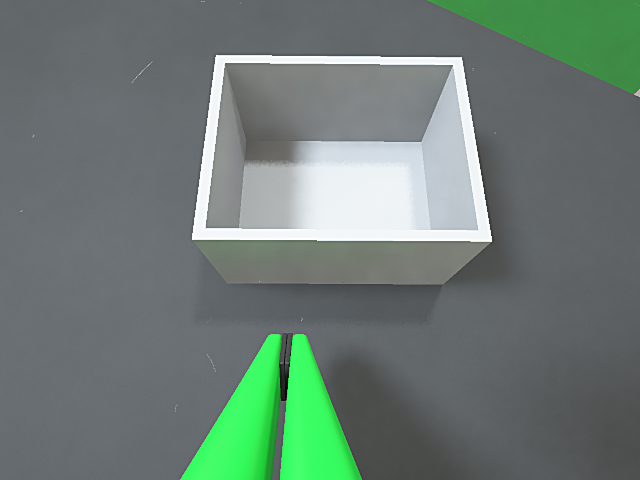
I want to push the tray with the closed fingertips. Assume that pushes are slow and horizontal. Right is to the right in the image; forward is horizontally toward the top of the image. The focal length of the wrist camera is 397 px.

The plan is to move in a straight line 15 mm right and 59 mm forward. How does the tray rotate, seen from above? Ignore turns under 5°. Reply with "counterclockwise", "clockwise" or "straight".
straight

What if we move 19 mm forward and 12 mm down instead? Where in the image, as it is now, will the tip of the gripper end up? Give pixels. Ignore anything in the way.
(291, 305)

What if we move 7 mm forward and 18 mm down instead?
(291, 336)

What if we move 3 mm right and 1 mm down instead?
(297, 351)
